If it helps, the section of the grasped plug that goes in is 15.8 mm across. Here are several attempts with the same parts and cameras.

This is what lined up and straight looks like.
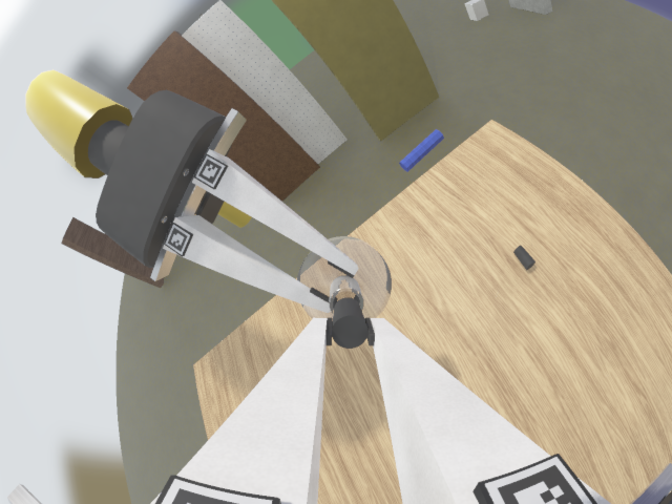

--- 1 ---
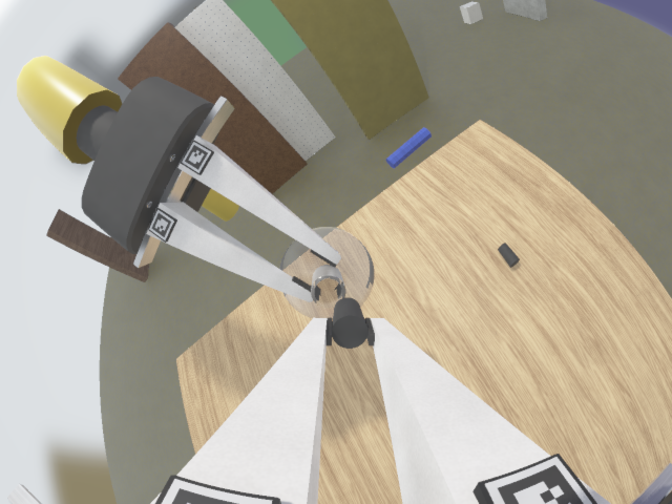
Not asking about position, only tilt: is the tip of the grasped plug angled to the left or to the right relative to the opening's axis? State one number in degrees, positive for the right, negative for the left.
3
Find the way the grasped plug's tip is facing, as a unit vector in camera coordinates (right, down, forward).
[0.01, -0.18, 0.98]
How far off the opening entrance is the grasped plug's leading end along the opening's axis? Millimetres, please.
11 mm

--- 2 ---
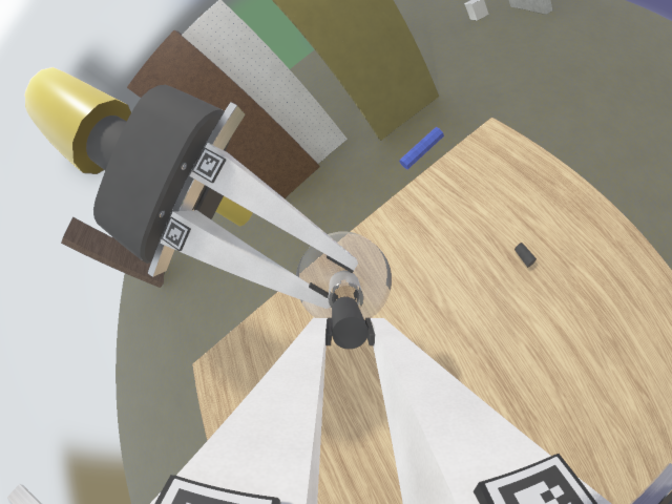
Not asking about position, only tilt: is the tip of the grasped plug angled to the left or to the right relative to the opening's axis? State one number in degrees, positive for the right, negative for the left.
-2
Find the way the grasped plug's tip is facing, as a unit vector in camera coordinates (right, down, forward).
[-0.04, -0.22, 0.98]
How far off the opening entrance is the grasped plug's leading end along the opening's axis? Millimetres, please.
7 mm

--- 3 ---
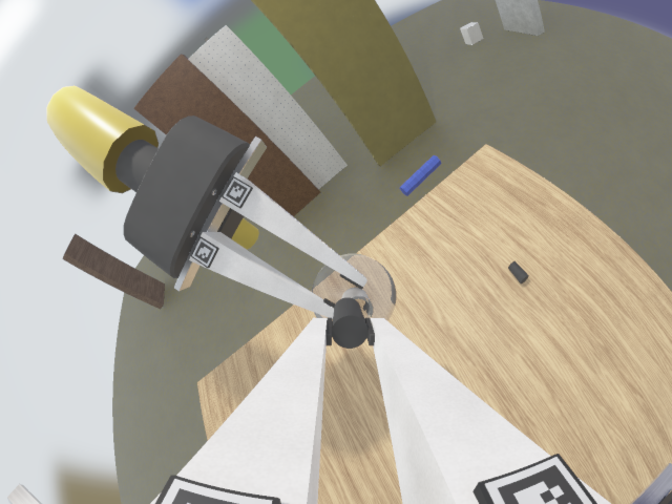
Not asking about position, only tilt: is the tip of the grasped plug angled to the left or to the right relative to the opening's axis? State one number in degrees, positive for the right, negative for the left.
0
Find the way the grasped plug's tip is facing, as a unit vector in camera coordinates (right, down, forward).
[0.01, -0.18, 0.98]
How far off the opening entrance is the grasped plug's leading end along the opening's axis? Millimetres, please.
29 mm

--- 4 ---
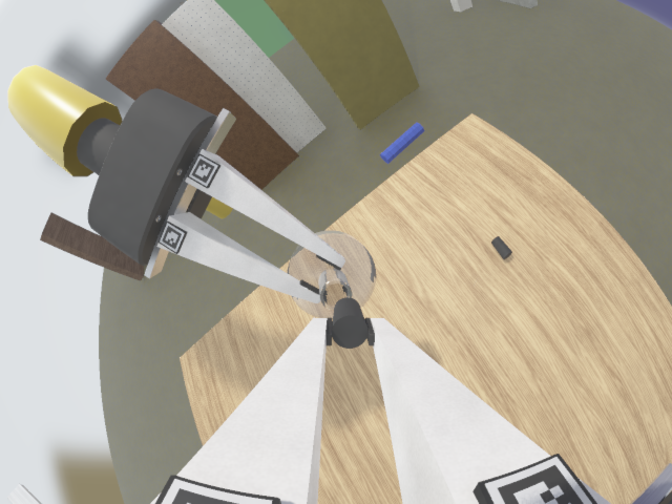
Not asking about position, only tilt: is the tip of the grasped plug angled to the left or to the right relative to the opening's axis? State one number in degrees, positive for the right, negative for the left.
4
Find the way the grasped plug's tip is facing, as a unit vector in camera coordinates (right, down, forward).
[0.01, -0.18, 0.98]
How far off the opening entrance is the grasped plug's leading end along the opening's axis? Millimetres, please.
23 mm

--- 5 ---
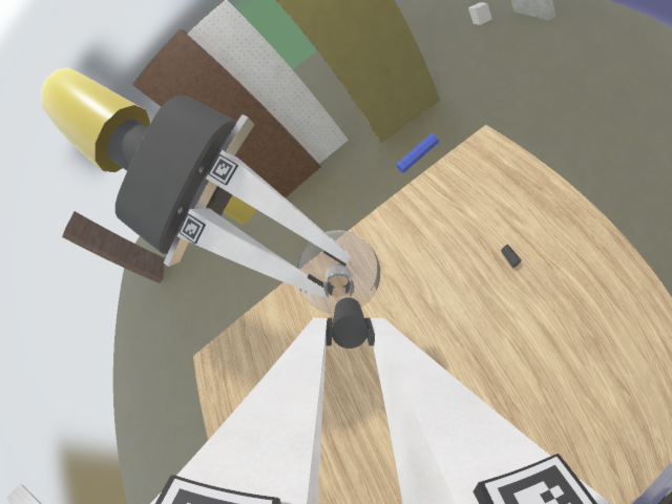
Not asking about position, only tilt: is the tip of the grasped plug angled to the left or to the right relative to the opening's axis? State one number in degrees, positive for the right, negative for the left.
1
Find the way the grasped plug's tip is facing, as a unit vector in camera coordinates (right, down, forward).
[0.02, -0.18, 0.98]
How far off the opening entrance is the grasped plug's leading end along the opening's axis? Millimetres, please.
Unclear from this far: about 20 to 39 mm. A closer look would help.
